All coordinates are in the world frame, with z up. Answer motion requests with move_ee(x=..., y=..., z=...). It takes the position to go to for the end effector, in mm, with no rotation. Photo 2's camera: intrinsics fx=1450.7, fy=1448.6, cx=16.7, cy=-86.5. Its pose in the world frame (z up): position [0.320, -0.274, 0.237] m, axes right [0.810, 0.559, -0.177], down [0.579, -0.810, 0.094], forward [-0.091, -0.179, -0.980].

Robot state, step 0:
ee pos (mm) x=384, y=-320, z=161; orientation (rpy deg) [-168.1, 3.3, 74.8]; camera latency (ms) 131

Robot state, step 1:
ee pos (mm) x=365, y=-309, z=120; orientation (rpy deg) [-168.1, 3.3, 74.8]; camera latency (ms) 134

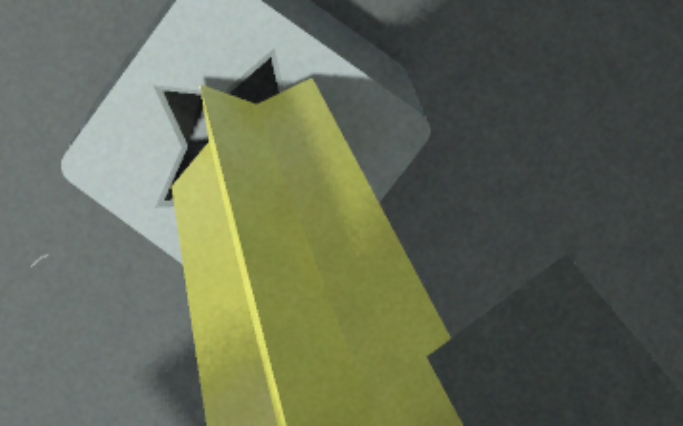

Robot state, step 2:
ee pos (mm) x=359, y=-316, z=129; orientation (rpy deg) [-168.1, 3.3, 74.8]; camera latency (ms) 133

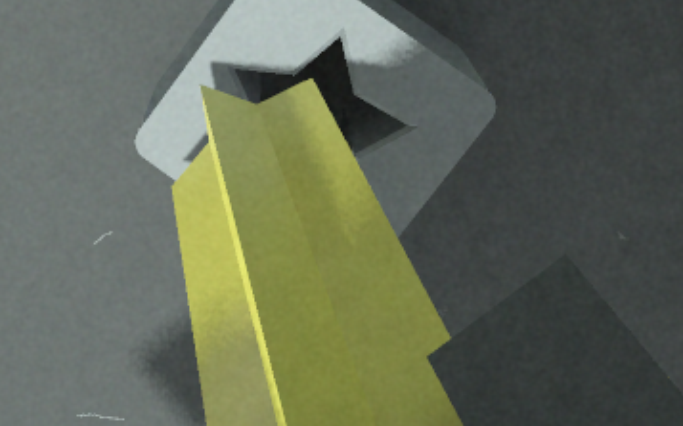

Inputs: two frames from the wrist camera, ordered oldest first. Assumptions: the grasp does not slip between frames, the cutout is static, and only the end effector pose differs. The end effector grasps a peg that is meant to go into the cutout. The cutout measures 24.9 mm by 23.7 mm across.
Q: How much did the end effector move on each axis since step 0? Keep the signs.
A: x=-25, y=4, z=-32
